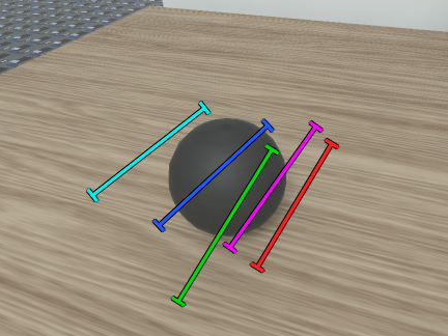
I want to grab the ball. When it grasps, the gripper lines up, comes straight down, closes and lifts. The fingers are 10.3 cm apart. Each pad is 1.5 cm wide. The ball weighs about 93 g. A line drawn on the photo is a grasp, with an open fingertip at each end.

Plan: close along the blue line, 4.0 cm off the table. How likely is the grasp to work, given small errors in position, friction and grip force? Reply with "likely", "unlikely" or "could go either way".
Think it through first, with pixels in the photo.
Open fingertips: (158, 225) and (267, 125)
Way in: clear.
The fingers overlap it by 2.7 cm from their tips.
Width at the pads: 6.4 cm
Once gripped, the pads press on it about 10° from head-on.
Weight: about 93 g
Center of mass: (227, 177), 0.3 cm horizontally from the middle of where it's gripped
The pads can hold that.
Answer: likely
